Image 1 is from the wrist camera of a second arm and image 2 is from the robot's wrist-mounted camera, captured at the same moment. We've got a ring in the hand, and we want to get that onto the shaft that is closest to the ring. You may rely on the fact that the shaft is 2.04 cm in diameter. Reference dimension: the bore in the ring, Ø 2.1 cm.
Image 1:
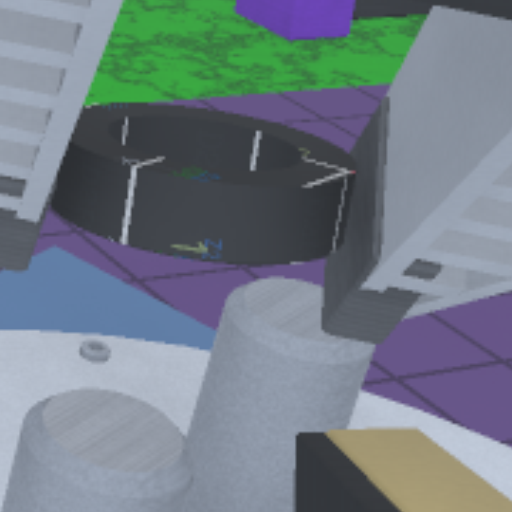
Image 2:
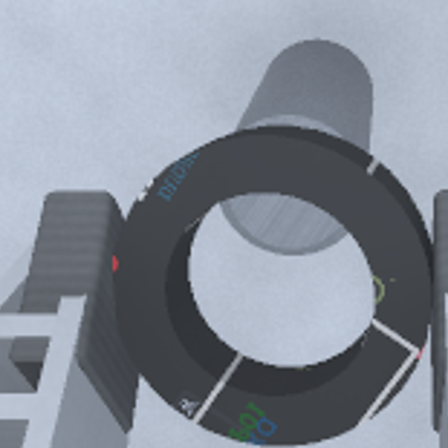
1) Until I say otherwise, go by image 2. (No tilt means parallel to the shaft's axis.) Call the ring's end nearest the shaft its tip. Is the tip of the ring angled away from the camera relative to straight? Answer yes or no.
yes
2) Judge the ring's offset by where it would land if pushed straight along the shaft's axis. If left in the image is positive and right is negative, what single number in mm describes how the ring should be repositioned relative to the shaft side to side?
+2.1 mm
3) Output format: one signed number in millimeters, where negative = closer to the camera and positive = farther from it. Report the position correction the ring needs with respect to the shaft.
1.6
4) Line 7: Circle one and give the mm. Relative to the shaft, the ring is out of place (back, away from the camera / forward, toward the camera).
Forward, toward the camera, 1.6 mm
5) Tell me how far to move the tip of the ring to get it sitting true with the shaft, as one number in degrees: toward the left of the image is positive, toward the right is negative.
7°
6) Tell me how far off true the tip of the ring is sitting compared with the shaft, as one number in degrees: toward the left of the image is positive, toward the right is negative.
-7°
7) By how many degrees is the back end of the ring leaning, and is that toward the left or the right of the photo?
7°, toward the left.
